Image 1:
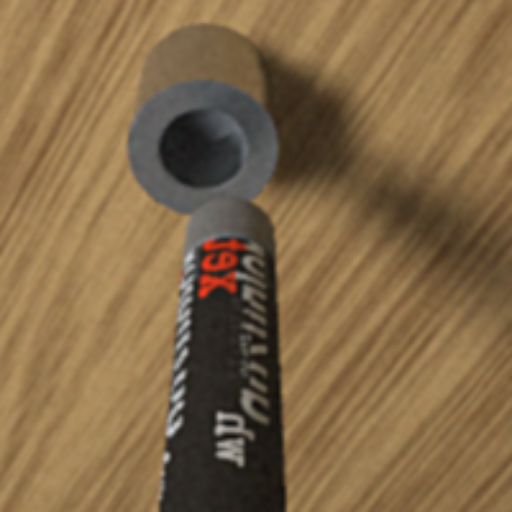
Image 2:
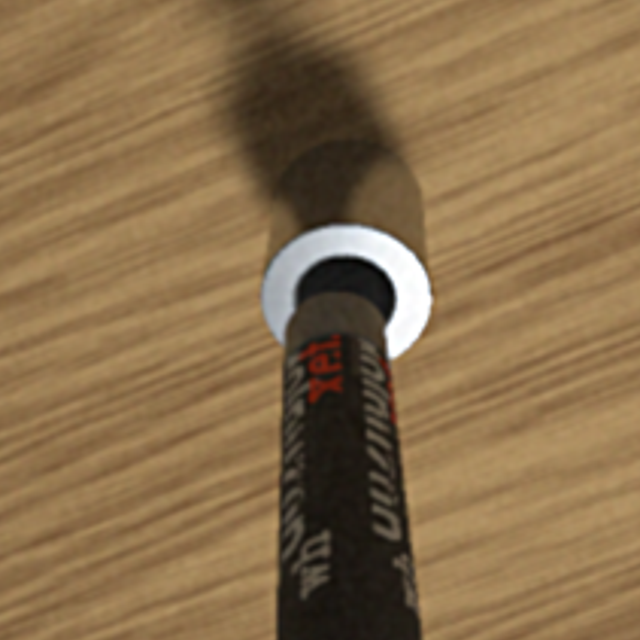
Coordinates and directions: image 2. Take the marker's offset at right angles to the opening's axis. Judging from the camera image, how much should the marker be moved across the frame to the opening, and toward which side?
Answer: 1.5 mm toward the right

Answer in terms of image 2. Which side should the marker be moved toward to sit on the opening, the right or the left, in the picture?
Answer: right

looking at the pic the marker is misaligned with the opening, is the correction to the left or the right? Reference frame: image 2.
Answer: to the right

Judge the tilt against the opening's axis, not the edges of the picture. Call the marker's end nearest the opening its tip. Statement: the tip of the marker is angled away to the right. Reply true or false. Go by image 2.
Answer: false

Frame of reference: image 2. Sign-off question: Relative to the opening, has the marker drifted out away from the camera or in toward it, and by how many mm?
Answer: In toward the camera, 7.8 mm

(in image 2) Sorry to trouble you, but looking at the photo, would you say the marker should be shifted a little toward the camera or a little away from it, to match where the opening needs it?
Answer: away

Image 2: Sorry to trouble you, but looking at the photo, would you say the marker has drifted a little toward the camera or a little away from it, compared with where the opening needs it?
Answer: toward

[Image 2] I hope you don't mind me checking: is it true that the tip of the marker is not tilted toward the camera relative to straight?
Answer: Yes

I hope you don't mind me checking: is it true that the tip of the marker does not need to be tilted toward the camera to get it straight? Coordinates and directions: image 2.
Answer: No

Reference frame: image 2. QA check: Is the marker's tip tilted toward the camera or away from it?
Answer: The tip is tilted 2° away from the camera.
